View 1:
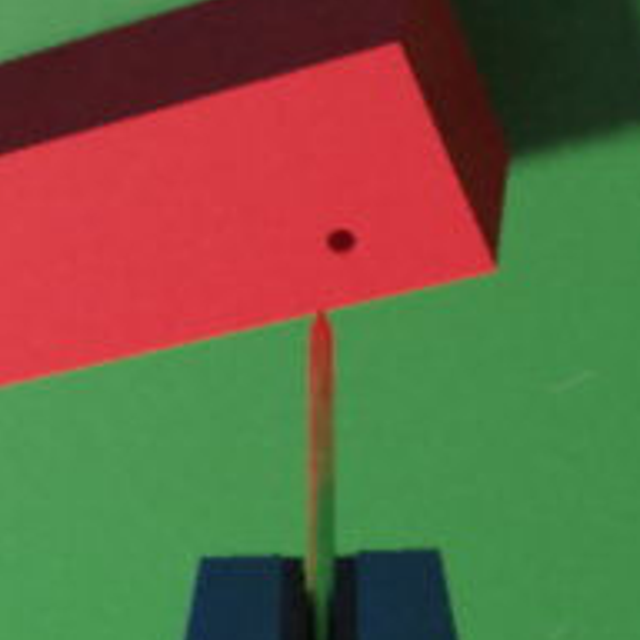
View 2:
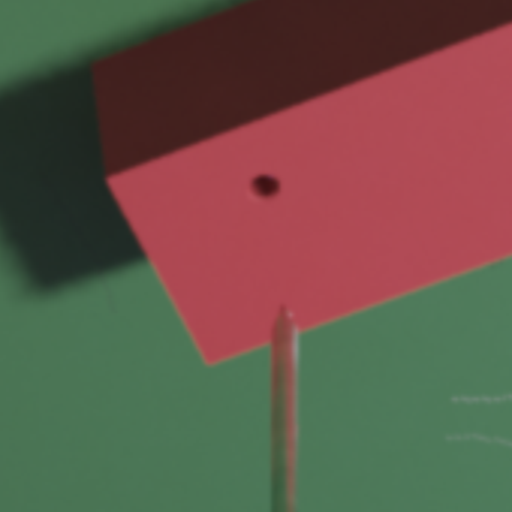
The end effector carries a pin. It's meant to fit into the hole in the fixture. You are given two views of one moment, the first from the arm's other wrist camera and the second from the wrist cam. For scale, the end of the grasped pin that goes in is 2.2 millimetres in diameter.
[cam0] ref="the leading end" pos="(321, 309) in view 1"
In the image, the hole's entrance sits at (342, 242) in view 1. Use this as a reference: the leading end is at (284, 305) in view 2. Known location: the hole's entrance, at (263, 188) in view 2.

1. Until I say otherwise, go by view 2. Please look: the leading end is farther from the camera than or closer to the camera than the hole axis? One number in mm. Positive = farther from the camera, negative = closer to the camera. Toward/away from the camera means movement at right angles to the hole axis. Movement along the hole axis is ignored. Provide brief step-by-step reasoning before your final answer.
View 2: leading end at (284, 305), hole at (263, 188)
View 1: leading end at (321, 309), hole at (342, 242)
Let g be the gap along the axis, d the offset away from view 2's camera, and s the offset to the right in view 2
s ≈ -0.5 mm
In view 2 it looks 10.5 mm out along the axis: 0.62 g + 0.79 d = 10.5
In view 1 it looks 6.1 mm out along the axis: 0.62 g - 0.72 d + 0.29 s = 6.1
Solving: g = 13.3 mm, d = 2.8 mm
Answer: +2.8
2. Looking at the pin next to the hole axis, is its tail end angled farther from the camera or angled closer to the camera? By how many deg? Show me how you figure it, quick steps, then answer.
If it were straight, the pin would be seen about 42° from end-on
It's seen about 40° from end-on
Its tail end leans 42 - 40 = 2° closer to the camera, so its leading end points farther from the camera
Answer: closer, 2 degrees
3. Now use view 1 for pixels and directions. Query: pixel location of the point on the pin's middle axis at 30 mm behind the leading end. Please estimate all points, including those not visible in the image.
(321, 563)
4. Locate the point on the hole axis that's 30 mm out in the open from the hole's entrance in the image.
(294, 465)
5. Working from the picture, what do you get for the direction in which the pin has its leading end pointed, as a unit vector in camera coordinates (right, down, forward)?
[0.00, -0.72, 0.70]
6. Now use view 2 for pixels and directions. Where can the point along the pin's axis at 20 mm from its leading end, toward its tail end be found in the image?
(284, 465)
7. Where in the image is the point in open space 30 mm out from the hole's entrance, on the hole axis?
(313, 411)
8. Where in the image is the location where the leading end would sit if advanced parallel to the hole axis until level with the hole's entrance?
(263, 212)
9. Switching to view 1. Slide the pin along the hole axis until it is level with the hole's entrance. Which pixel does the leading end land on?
(341, 217)
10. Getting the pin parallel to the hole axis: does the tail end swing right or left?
left
